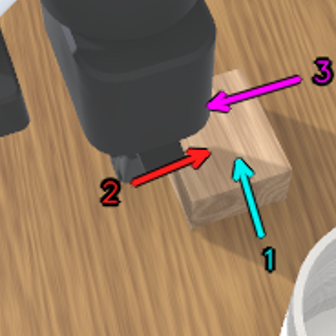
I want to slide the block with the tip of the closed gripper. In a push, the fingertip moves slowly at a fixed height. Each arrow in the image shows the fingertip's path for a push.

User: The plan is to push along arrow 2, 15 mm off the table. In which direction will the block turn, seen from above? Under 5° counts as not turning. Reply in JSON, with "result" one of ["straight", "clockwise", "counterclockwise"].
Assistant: {"result": "straight"}
